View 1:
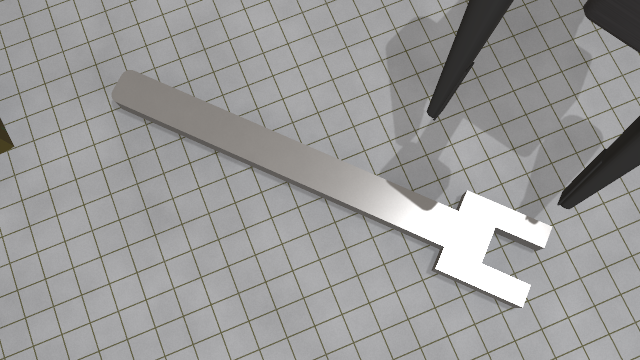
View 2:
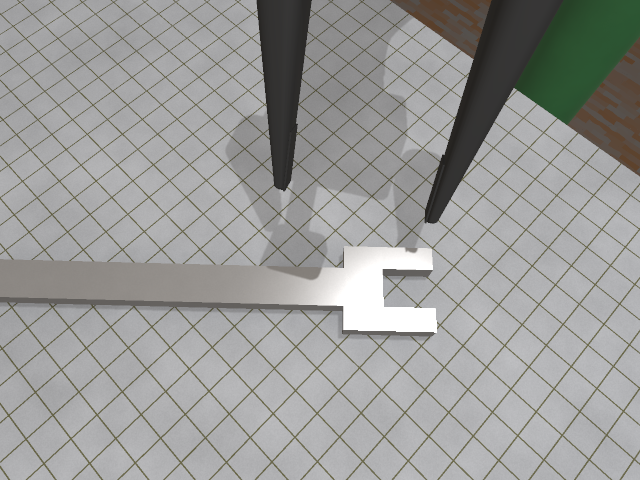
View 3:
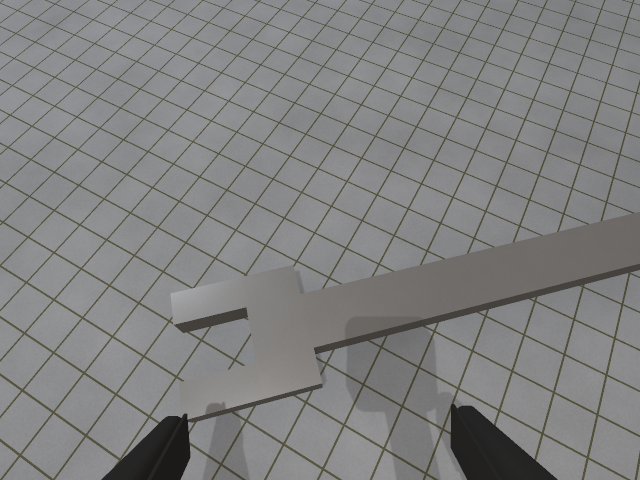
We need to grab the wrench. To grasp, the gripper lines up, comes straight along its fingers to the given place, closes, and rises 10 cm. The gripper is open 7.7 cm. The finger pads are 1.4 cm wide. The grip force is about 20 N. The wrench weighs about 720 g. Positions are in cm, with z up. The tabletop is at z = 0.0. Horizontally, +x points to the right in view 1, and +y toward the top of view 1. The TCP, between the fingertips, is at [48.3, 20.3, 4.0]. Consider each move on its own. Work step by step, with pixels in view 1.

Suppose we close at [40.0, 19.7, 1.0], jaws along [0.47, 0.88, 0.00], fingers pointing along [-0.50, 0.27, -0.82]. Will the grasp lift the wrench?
Open fingertips: [311, 238] and [372, 126]
Their height above the table: 1.0 cm
Way in: clear.
The fingers overlap it by 0.9 cm from their tips.
Width at the pads: 2.3 cm
Once gripped, the pads press on it about 5° from head-on.
Weight: about 720 g
Center of mass: [337, 181]
The pads can hold that.
Answer: Yes.

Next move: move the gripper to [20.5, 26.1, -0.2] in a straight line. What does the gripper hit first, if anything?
Path of the gripper's tip: [498, 156] to [35, 87]
Height above the table: 4.0 cm to -0.2 cm
After 15.8 cm, a finger hits the wrench at [281, 147].
Answer: The wrench

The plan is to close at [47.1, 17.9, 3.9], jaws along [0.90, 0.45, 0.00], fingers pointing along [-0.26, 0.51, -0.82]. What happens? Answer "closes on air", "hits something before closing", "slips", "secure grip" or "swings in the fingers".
Open fingertips: [414, 233] and [540, 169]
Their height above the table: 3.9 cm
Way in: clear.
Between the pads: nothing. They close 2.7 cm short of it.
Answer: closes on air
